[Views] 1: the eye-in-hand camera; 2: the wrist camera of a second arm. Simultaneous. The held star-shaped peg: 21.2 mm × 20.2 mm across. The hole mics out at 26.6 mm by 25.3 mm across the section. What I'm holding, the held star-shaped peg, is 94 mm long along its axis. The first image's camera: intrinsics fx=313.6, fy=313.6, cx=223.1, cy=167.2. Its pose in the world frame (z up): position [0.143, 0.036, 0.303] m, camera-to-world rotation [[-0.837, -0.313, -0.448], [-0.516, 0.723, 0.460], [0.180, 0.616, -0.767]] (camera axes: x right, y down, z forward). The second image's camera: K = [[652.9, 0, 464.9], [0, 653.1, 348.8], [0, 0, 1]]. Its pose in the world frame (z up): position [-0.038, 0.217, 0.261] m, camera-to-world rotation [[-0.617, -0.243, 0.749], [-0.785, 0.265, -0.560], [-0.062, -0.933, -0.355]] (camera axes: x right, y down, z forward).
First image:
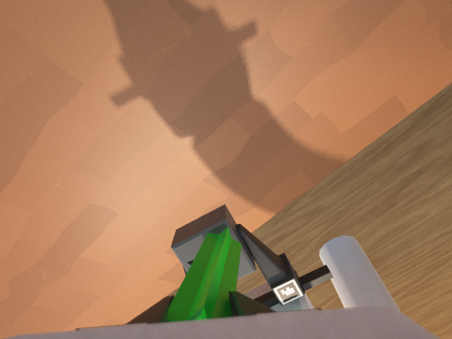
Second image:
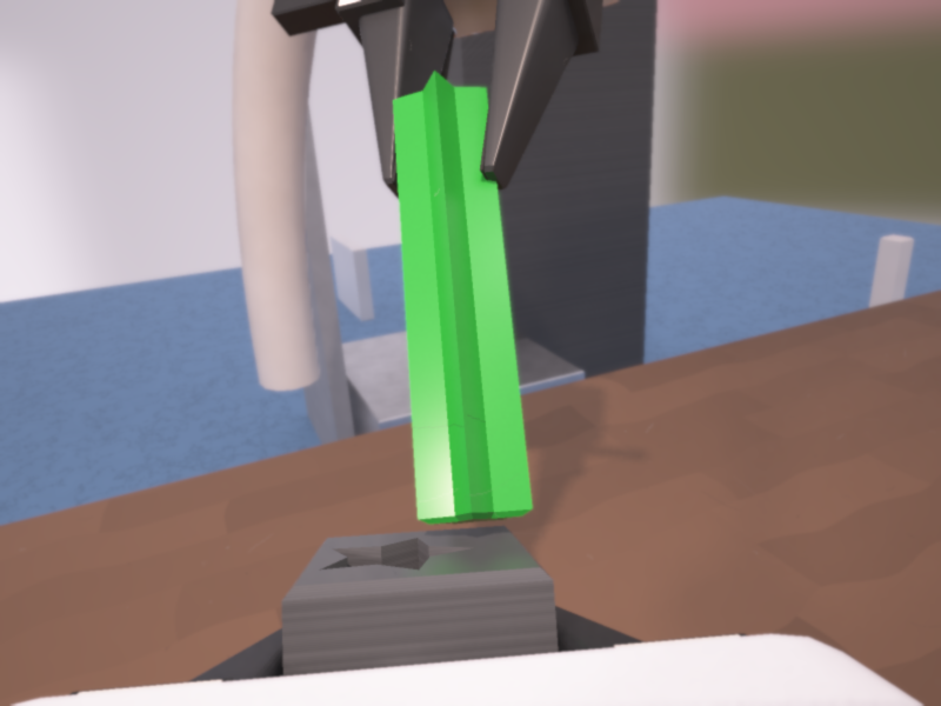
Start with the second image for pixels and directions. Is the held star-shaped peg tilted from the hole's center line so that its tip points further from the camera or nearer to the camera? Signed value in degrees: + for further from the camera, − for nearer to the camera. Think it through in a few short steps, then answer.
If it were straight, the held star-shaped peg would be seen about 81° from end-on
It's seen about 92° from end-on
Its tail end leans 92 - 81 = 11° further from the camera, so its tip points nearer to the camera
Final answer: -11
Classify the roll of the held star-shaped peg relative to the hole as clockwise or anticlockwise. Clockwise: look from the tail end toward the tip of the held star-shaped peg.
Clockwise
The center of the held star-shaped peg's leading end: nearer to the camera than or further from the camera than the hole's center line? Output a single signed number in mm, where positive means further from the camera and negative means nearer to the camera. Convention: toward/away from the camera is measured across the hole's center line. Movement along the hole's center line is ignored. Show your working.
The second image: tip at (476, 520), hole at (392, 553)
The first image: tip at (223, 243), hole at (209, 264)
Let g be the gap along the axis, d the offset away from the second image's camera, and s the offset to the right in the second image
s ≈ 15.3 mm
In the second image it looks 4.7 mm out along the axis: 0.98 g + 0.2 d - 0.01 s = 4.7
In the first image it looks -12.9 mm out along the axis: 0.52 g - 0.73 d - 0.44 s = -12.9
Solving: g = 2.8 mm, d = 10.5 mm
Final answer: 10.5
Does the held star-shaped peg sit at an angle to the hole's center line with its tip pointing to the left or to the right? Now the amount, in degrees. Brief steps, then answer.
Tip at (476, 520)
50 mm back along its center line: (456, 276)
If it were straight, that would be at (462, 261)
The difference has a component of 4.7 px to the left
At about 4.9 px/mm, that's 4.7 / 4.9 = 1.0 mm
Its tail end leans asin(1.0 / 50) = 1° that way, so its tip points to the right
Final answer: 1° right
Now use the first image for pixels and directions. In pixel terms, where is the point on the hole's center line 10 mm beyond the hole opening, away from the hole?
(208, 274)
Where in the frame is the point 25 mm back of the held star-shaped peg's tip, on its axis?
(218, 258)
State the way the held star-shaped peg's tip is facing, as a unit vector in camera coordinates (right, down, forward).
[0.10, -0.08, 0.99]
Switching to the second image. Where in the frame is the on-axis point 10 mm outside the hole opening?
(390, 494)
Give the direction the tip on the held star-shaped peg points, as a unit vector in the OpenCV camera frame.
[0.08, 0.95, -0.29]
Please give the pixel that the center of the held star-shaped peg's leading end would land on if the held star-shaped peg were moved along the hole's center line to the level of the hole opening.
(477, 536)
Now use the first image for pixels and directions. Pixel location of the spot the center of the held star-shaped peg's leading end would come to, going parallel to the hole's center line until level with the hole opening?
(223, 240)
